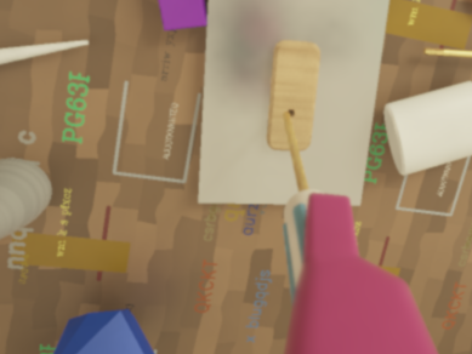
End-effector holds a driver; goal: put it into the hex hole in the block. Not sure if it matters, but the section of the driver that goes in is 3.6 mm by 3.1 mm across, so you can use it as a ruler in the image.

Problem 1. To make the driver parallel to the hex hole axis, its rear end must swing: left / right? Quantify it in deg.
Right, 1°
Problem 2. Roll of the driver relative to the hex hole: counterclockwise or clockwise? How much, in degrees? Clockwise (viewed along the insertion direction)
Unclear from this view: somewhere between 5° clockwise and 37° counterclockwise. A closer look or another angle would help.
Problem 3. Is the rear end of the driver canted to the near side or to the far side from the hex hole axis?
Far side
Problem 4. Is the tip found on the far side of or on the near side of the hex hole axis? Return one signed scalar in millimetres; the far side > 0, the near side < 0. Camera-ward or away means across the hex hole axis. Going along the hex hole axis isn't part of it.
-3.0
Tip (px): (286, 114)
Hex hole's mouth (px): (290, 113)
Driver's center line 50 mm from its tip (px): (296, 161)
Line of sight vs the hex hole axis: 19°
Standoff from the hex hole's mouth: 8.9 mm
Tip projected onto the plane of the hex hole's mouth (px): (284, 109)
